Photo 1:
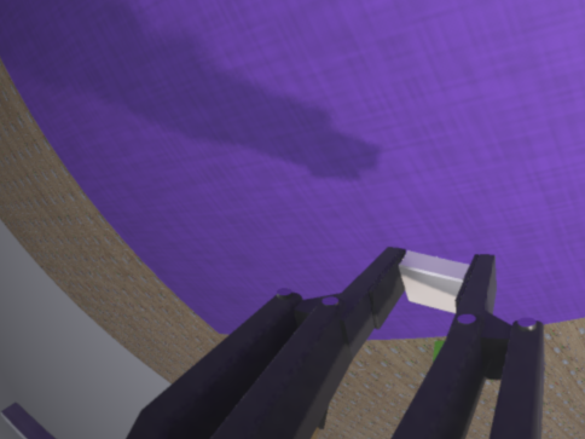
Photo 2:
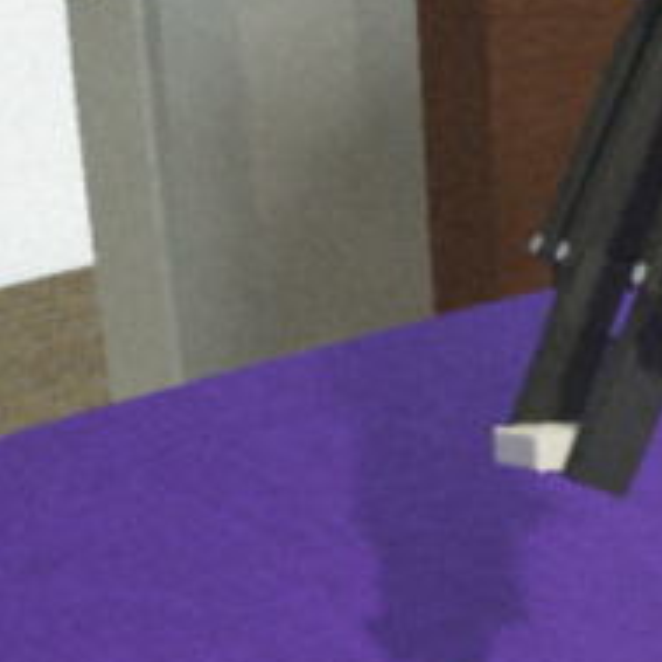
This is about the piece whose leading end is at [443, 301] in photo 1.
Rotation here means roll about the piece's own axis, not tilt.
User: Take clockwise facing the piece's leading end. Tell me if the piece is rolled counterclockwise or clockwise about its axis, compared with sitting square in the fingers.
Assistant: counterclockwise
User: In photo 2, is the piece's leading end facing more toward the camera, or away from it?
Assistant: toward
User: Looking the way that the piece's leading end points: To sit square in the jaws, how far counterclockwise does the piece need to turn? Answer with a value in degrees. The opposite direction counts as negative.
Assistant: 11
